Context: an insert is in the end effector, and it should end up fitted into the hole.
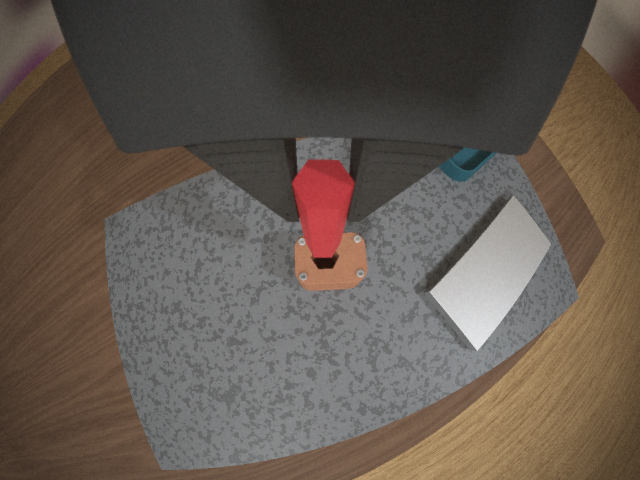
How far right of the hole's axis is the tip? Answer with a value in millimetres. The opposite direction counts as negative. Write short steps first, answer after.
Tip at (323, 242), hole at (324, 256)
Gap along the axis ≈ 41.8 mm
Pushed straight in, it lands at (322, 260)
Its miss has a component of 2.1 px left
Scale that way ≈ 1.46 px/mm
Offset = 2.1 / 1.46 = 1.4 mm
Answer: -1.4
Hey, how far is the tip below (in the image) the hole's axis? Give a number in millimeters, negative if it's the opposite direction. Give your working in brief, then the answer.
Tip at (323, 242), hole at (324, 256)
Gap along the axis ≈ 41.8 mm
Pushed straight in, it lands at (322, 260)
Its miss has a component of 4.0 px down in the image
Scale that way ≈ 1.42 px/mm
Offset = 4.0 / 1.42 = 2.8 mm
Answer: 2.8
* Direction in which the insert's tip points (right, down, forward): [0.01, 0.26, 0.96]
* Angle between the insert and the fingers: 17°
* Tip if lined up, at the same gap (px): (325, 237)
